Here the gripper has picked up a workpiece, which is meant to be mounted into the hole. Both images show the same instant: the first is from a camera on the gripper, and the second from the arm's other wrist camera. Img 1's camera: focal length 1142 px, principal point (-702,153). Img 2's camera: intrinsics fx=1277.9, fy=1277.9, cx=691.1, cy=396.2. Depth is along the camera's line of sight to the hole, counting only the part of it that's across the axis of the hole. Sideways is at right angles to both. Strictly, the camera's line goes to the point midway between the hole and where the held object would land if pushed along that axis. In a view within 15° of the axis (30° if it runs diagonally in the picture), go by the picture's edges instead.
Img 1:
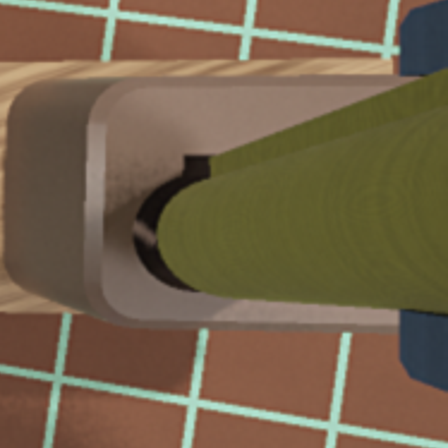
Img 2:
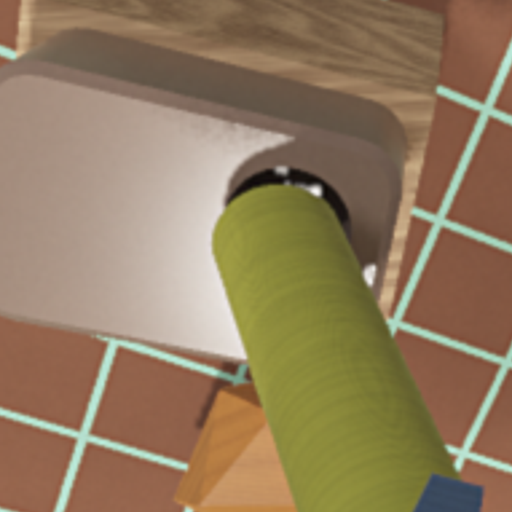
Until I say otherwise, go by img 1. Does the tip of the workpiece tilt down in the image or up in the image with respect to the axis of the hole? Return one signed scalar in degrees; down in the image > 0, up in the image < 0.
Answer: 4
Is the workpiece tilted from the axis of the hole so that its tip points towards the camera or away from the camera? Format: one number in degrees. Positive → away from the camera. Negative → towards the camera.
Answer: 21
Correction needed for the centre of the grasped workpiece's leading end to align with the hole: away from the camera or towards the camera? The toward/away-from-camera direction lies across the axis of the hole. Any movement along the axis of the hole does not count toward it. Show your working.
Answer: Img 1: tip at (230,237), hole at (198,233)
Img 2: tip at (276,237), hole at (288,227)
Let g be the gap along the axis, d the offset away from img 1's camera, and s the offset downward in img 1
s ≈ -0.2 mm
In img 1 it looks 3.5 mm out along the axis: 0.51 g + 0.86 d = 3.5
In img 2 it looks -1.0 mm across the axis (right is positive): -1.0 d + 0.05 s = -1.0
Solving: g = 5.2 mm, d = 1.0 mm
Answer: towards
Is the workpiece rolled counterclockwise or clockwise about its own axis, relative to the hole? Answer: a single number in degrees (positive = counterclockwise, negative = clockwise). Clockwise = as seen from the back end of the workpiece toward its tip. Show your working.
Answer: Across its tip, its midline runs from (228,172) to (233,303)
Matched to the hole, that would run from (228,172) to (233,303)
So it's rolled about 0°
Answer: 0
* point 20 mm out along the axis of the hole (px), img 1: (302,253)
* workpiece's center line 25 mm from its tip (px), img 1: (287,231)
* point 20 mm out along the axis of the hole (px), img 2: (270,278)
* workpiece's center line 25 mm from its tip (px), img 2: (319,345)
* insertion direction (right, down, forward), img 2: [-0.17, -0.42, 0.89]
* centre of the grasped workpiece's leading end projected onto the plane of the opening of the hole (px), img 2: (280,226)
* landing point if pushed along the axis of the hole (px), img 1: (206,232)
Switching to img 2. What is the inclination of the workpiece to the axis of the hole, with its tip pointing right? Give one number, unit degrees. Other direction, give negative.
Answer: -20
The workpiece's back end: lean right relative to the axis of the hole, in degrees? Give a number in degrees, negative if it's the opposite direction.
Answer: 20
